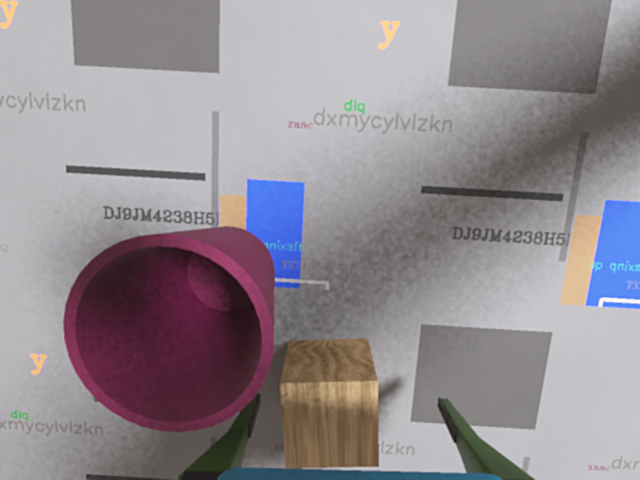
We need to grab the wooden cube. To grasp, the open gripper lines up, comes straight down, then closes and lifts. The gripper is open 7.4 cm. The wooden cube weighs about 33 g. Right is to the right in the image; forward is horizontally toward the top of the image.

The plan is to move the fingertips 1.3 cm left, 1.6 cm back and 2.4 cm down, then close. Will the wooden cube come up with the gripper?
Yes.
